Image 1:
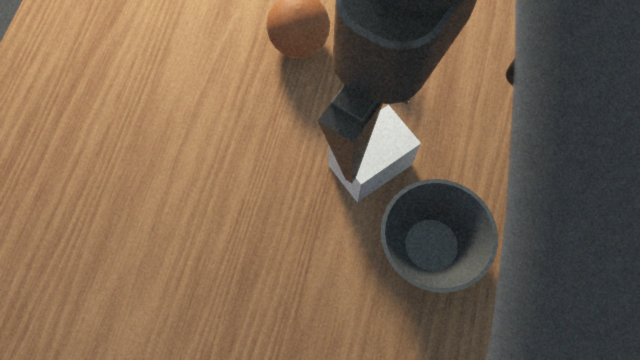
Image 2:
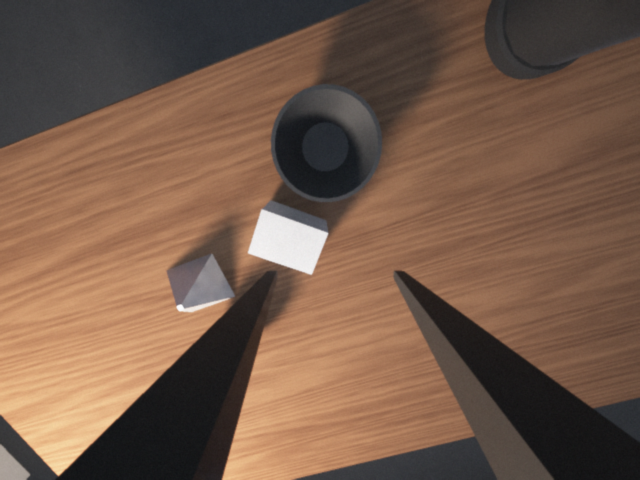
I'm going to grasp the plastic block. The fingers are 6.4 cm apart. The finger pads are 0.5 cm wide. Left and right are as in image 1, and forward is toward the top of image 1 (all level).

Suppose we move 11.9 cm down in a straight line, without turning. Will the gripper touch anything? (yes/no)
yes
